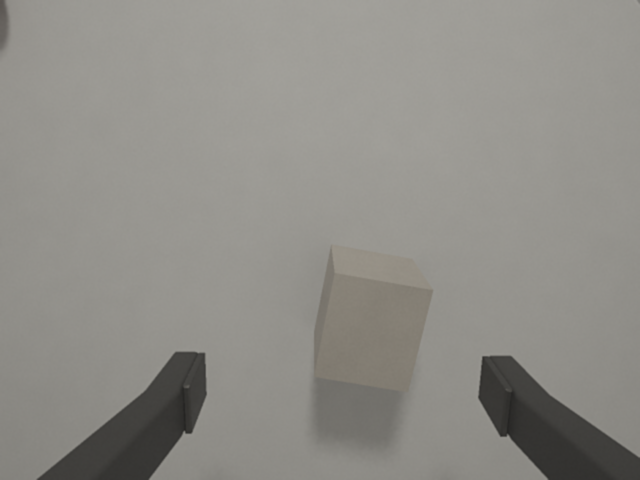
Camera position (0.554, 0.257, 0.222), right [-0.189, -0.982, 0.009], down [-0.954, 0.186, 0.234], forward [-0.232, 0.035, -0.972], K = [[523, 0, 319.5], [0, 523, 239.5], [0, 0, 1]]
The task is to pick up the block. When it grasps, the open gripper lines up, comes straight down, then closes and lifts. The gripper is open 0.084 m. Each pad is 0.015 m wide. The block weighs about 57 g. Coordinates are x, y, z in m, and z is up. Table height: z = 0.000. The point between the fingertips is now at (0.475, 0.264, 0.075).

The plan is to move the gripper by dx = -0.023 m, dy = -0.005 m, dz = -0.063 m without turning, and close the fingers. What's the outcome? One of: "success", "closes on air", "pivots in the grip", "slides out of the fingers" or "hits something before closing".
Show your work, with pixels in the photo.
Open fingertips: (260, 349) and (453, 352)
Their height above the table: 0.012 m
Way in: clear.
The fingers overlap it by 0.030 m from their tips.
Width at the pads: 0.037 m
Once gripped, the pads press on it about 5° from head-on.
Weight: about 57 g
Center of mass: (366, 313), 0.019 m horizontally from the middle of where it's gripped
The pads can hold that.
Answer: success

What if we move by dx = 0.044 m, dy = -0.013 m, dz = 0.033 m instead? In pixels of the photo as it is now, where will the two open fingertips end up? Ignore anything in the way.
(184, 257) and (556, 263)

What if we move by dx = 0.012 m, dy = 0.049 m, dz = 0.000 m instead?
(40, 366) and (316, 369)
